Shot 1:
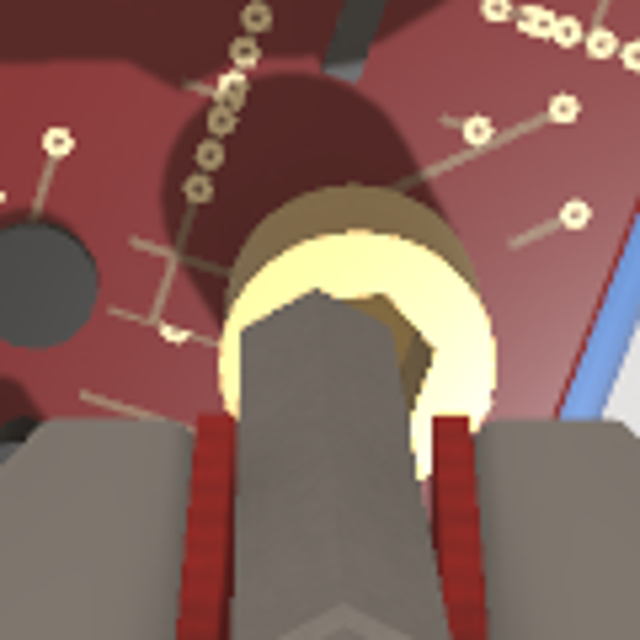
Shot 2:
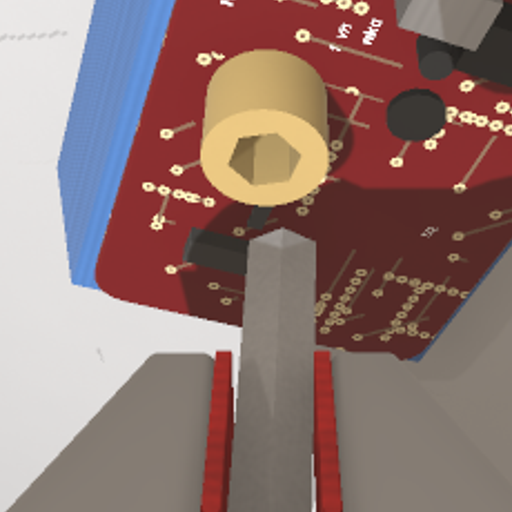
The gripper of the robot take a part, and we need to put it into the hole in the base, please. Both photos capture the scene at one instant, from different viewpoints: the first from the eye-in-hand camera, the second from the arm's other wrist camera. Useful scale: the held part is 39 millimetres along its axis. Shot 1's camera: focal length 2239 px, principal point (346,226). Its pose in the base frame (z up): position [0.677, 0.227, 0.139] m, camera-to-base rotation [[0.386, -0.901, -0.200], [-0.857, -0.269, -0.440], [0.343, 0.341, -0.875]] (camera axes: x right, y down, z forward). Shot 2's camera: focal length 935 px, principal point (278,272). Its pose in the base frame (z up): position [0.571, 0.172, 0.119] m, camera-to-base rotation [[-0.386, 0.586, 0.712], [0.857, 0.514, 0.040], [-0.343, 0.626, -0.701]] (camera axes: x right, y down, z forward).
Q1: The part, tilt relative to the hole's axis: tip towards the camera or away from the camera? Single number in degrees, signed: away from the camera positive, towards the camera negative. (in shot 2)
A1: 0
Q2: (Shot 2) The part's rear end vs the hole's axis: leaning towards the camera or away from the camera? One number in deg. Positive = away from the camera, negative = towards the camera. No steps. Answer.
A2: 0
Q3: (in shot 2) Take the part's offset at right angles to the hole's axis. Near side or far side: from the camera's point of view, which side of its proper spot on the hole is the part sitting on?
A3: Far side
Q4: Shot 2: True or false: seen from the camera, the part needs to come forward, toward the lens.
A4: True
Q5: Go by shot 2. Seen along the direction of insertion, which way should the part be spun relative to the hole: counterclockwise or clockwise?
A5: It should be spun clockwise.
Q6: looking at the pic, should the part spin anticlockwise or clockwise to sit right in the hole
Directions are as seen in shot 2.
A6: clockwise
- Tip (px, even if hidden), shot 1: (315,366)
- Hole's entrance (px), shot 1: (357,365)
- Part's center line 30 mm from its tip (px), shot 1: (334,612)
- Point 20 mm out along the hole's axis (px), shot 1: (366,493)
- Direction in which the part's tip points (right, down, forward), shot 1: [-0.04, -0.25, 0.97]
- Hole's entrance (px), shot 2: (264,160)
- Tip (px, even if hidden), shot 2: (282,251)
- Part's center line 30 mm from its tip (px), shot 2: (271,480)
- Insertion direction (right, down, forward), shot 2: [0.02, -0.75, 0.66]
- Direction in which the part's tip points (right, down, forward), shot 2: [0.04, -0.75, 0.67]
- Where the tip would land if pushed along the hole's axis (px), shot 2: (283,182)
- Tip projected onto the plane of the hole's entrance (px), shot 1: (315,303)
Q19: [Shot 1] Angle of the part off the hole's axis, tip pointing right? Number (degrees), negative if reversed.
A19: -1
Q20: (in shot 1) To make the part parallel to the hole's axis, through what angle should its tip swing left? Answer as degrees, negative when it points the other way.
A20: -1
